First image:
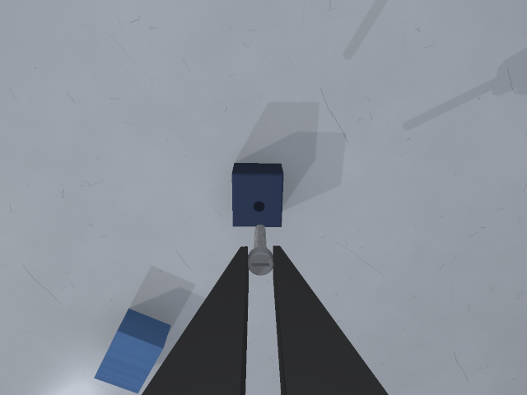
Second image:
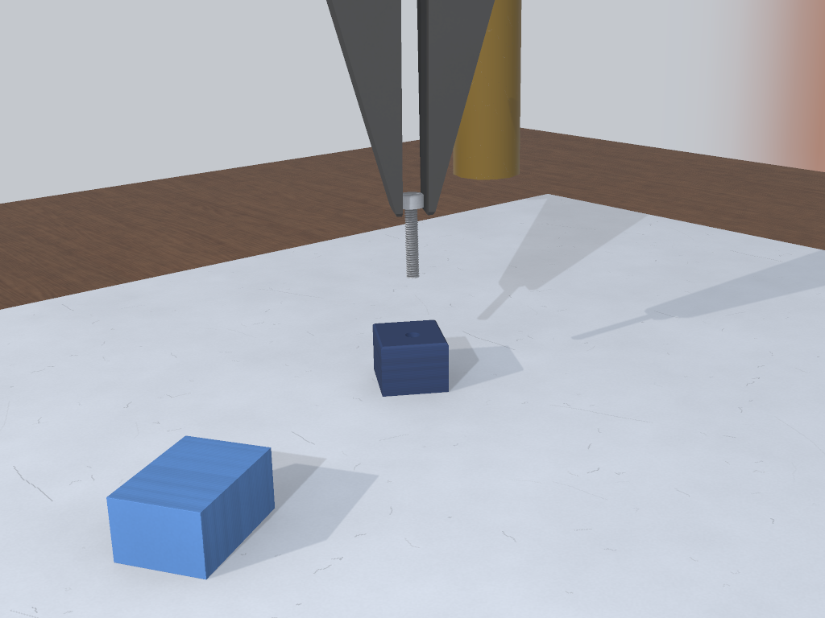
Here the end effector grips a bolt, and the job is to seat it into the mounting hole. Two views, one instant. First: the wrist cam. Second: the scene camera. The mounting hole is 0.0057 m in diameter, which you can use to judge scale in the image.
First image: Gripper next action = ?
Swing the bolt's rear end 2 degrees farther from the camera, pivoting on its tip. Shift the bolt 1.3 mm closer to the camera. Then push it straight in.
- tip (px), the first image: x=260, y=229
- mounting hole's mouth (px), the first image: x=259, y=206
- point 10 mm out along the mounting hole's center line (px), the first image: x=259, y=214
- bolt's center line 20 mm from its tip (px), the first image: x=260, y=250
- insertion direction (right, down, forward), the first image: [-0.02, -0.37, 0.93]
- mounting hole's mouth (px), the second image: x=412, y=334
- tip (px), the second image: x=412, y=277
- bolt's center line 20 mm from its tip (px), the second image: x=411, y=224
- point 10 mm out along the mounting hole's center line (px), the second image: x=412, y=309
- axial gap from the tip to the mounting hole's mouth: 23.3 mm
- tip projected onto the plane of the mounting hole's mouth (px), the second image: x=413, y=335
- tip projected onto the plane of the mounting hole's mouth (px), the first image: x=259, y=208
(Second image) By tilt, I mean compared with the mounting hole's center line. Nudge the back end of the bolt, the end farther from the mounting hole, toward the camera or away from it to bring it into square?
Toward the camera
